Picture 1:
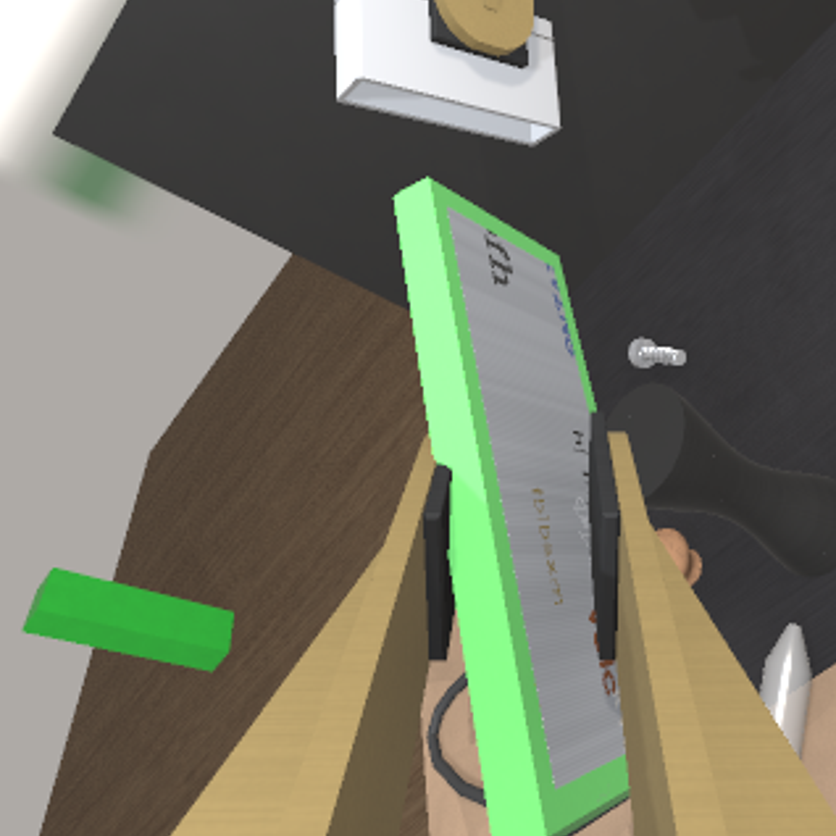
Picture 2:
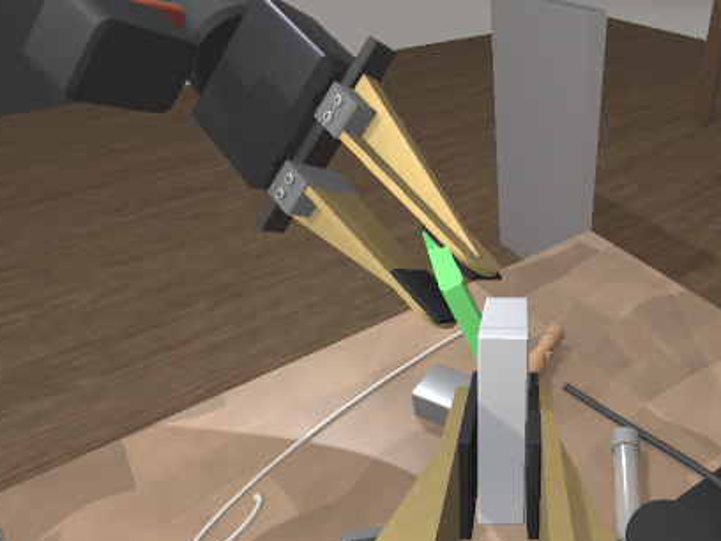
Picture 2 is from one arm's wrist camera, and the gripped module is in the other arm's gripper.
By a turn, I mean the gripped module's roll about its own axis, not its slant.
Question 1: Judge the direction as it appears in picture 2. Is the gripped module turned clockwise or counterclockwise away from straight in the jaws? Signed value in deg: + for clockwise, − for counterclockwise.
+31

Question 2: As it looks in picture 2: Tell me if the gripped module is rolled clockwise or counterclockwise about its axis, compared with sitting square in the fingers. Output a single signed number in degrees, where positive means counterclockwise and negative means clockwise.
-31
